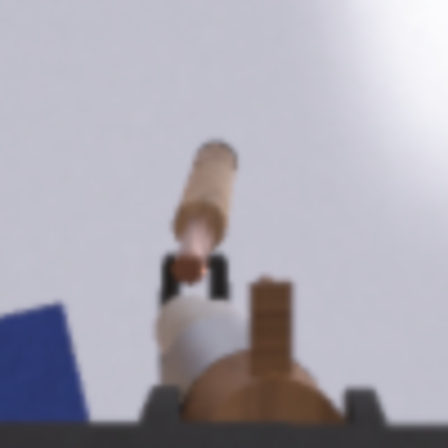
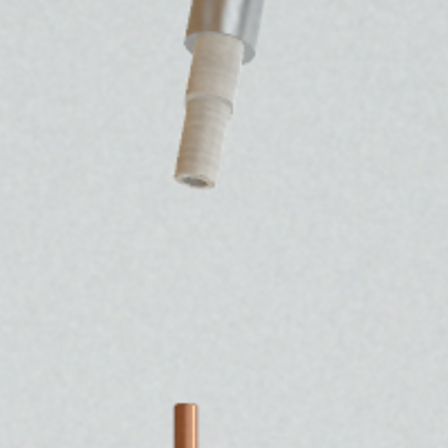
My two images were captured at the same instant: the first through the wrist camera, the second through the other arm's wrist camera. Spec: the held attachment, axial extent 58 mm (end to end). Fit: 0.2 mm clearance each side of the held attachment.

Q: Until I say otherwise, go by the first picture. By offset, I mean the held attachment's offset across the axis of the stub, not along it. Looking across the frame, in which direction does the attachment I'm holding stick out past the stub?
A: To the right.

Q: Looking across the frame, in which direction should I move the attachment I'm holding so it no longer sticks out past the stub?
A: To the left.

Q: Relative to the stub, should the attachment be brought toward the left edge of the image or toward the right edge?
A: It should be brought toward the left edge.

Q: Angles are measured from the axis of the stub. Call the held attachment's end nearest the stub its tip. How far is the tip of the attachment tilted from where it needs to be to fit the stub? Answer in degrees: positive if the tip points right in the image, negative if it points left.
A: -10°
